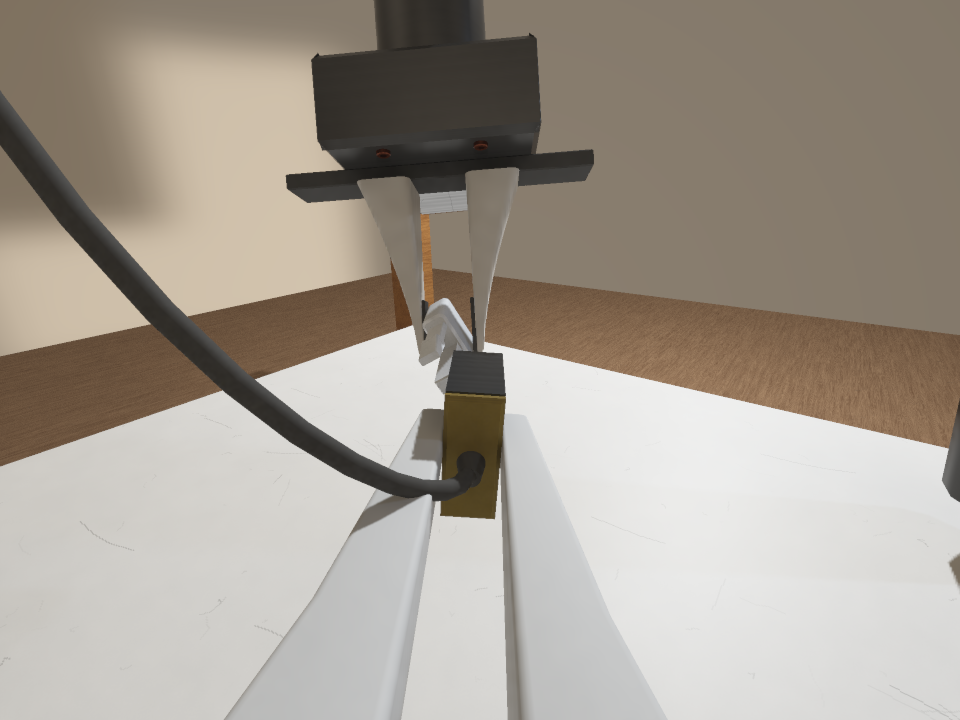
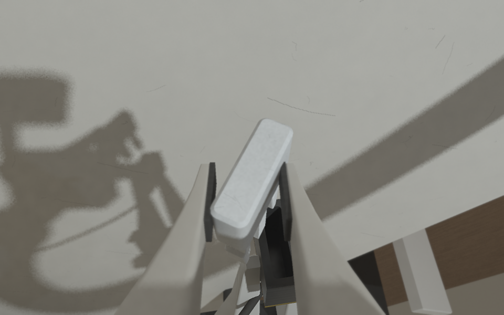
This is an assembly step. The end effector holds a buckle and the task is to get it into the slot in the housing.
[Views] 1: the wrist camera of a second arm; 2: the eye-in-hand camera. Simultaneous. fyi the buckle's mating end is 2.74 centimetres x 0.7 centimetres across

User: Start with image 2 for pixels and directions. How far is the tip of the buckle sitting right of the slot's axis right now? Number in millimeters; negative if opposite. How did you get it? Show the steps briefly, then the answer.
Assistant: Tip at [252, 228], slot at [277, 240]
Gap along the axis ≈ 14.2 mm
Pushed straight in, it lands at [252, 243]
Its miss has a component of 24.4 px left
Scale that way ≈ 2.64 px/mm
Offset = 24.4 / 2.64 = 9.2 mm
Final answer: -9.2

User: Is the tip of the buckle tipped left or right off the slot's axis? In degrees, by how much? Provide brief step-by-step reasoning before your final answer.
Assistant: Tip at [252, 228]
30 mm back along its center line: [253, 193]
If it were straight, that would be at [252, 187]
The difference has a component of 1.4 px right
At about 3.52 px/mm, that's 1.4 / 3.52 = 0.4 mm
Its rear end leans asin(0.4 / 30) = 1° that way, so its tip points left
Final answer: Left, 1°

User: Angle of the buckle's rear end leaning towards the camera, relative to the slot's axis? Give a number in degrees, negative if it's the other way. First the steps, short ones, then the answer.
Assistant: Tip at [252, 228]
30 mm back along its center line: [253, 193]
If it were straight, that would be at [252, 187]
The difference has a component of 5.8 px towards the camera
At about 3.12 px/mm, that's 5.8 / 3.12 = 1.9 mm
Its rear end leans asin(1.9 / 30) = 4° that way, so its tip points away from the camera
Final answer: 4

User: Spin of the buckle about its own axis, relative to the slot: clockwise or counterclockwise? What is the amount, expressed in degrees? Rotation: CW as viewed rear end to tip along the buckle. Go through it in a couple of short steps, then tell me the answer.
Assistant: Across its tip, its midline runs from [243, 224] to [261, 232]
Matched to the slot, that would run from [242, 229] to [262, 226]
So it's rolled about 34° clockwise
Final answer: Clockwise, 34°

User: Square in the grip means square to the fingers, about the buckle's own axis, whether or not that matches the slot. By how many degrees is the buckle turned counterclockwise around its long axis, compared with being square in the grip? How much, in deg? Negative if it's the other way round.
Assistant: -26

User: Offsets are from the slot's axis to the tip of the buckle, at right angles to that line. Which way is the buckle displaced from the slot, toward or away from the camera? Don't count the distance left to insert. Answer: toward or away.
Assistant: toward

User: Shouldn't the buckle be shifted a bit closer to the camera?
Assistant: No
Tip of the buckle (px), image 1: [447, 384]
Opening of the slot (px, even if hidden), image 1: [474, 405]
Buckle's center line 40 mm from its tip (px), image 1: [455, 337]
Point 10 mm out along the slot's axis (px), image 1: [475, 390]
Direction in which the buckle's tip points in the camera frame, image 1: [-0.02, 0.43, -0.90]
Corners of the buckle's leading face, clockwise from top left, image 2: [258, 195], [276, 202], [246, 264], [227, 255]
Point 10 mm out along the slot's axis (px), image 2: [278, 230]
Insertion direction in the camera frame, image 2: [0.00, 0.54, 0.84]
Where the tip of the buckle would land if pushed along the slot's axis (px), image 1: [443, 404]
